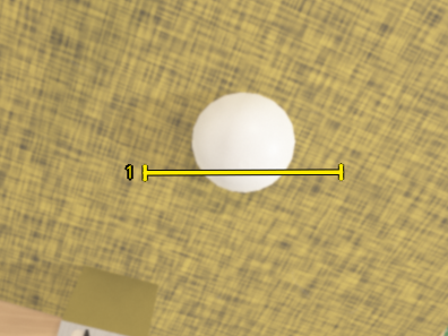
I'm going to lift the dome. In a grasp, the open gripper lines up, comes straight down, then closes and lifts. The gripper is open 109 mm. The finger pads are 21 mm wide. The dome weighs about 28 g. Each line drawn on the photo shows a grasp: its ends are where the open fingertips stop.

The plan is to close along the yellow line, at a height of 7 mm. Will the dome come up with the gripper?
Yes.
